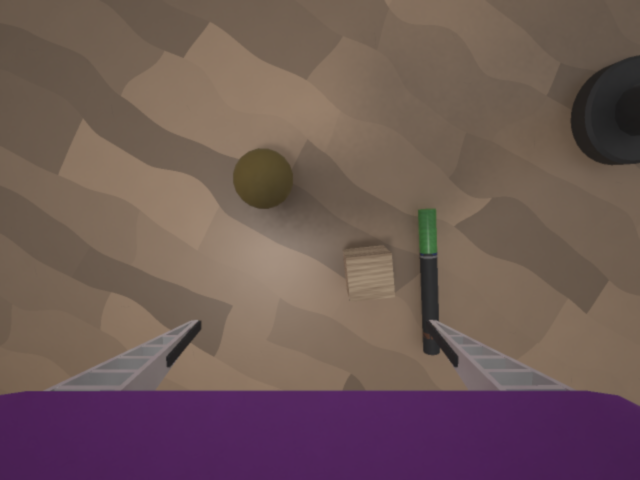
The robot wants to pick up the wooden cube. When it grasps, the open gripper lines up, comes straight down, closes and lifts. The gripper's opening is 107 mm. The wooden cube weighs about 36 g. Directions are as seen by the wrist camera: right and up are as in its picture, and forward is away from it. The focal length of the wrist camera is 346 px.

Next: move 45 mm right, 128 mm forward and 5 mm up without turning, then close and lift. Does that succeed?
No

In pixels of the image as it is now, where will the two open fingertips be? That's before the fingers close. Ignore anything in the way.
(306, 281) and (432, 281)
